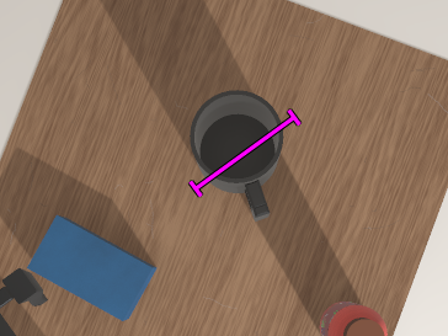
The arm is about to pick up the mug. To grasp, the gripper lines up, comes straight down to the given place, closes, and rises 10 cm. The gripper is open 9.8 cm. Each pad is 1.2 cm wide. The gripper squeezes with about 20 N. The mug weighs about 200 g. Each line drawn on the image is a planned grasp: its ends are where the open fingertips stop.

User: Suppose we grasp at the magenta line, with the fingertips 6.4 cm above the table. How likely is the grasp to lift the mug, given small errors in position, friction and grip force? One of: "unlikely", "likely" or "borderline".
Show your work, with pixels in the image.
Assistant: Open fingertips: (195, 188) and (294, 117)
Way in: clear.
The fingers overlap it by 2.5 cm from their tips.
Width at the pads: 7.0 cm
Once gripped, the pads press on it about 10° from head-on.
Weight: about 200 g
Center of mass: (239, 152), 0.6 cm horizontally from the middle of where it's gripped
The pads can hold that.
Answer: likely
